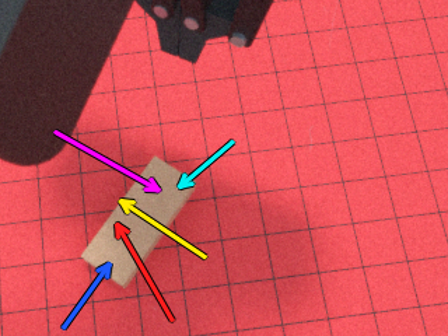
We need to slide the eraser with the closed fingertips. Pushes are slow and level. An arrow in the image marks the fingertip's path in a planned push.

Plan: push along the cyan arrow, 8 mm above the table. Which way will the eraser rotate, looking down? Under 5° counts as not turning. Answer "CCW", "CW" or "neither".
neither
